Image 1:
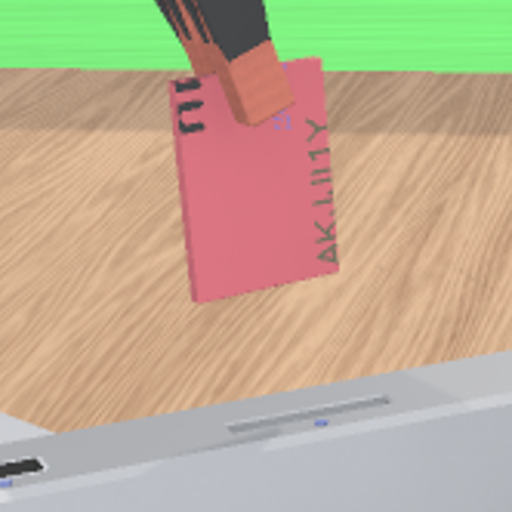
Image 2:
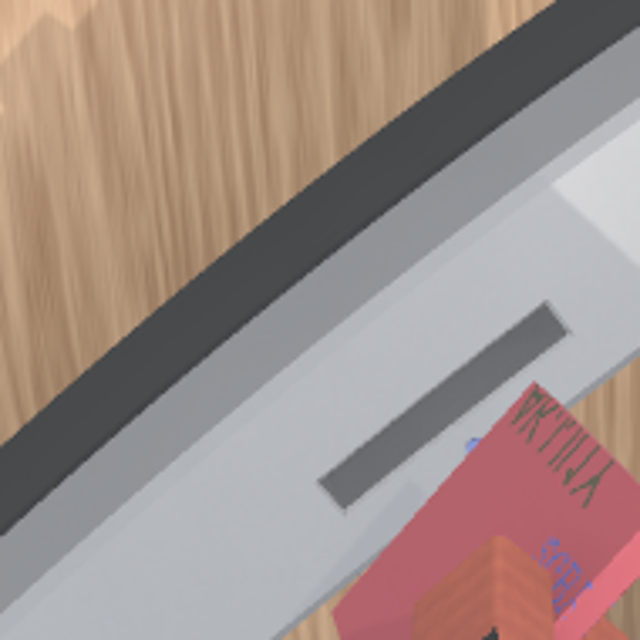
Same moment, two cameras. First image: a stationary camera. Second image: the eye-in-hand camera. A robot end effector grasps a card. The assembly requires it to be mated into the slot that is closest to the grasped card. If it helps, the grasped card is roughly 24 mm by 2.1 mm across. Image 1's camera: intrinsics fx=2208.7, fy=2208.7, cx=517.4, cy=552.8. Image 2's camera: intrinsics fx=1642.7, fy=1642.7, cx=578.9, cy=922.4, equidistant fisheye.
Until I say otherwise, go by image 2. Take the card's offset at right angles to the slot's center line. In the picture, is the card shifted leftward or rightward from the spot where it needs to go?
It's shifted leftward.

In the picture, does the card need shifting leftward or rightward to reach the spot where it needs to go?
It needs shifting rightward.

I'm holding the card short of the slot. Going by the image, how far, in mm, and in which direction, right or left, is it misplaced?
4.9 mm, left

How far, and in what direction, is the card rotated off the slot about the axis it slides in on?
11 degrees counterclockwise

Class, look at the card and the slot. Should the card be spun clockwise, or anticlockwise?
clockwise

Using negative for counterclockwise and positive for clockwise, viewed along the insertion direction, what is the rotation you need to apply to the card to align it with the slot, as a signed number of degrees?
+11°

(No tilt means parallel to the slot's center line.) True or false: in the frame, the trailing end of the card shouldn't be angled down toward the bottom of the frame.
False

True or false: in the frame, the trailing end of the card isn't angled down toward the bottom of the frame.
True

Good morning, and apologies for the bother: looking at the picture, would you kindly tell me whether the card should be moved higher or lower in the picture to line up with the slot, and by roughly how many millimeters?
Higher, by 1.3 mm

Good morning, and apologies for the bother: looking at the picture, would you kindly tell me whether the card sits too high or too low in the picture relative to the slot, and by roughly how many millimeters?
Too low, by 1.3 mm

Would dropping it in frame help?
No
